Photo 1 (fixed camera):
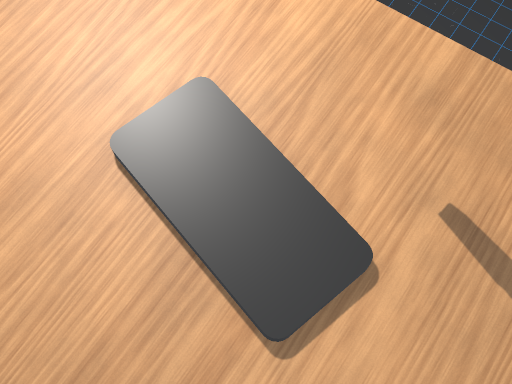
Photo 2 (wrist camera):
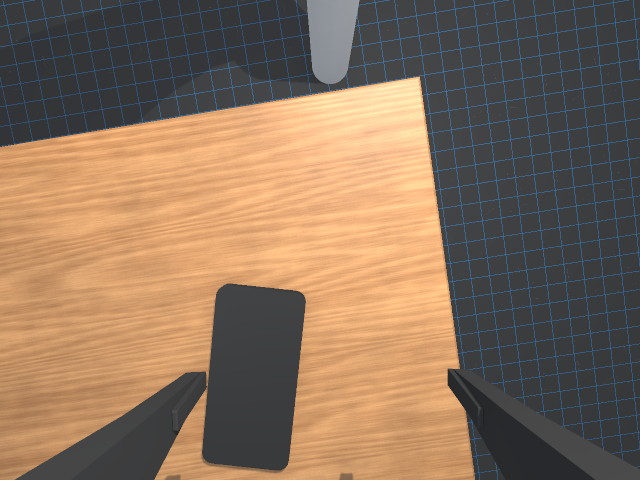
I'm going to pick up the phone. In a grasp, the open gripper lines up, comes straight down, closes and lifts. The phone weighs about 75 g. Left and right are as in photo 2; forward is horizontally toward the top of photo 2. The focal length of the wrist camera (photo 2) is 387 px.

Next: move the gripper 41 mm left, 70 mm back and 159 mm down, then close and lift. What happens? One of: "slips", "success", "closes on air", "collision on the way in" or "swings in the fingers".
collision on the way in

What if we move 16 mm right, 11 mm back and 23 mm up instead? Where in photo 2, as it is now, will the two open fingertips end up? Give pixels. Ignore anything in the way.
(233, 438) and (515, 435)

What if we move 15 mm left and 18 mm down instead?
(185, 361) and (400, 359)

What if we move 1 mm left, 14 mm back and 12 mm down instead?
(214, 399) and (436, 397)

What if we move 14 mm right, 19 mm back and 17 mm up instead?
(232, 451) and (500, 448)

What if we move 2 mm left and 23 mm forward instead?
(201, 322) and (444, 318)

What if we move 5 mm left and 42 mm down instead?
(221, 342) and (409, 340)
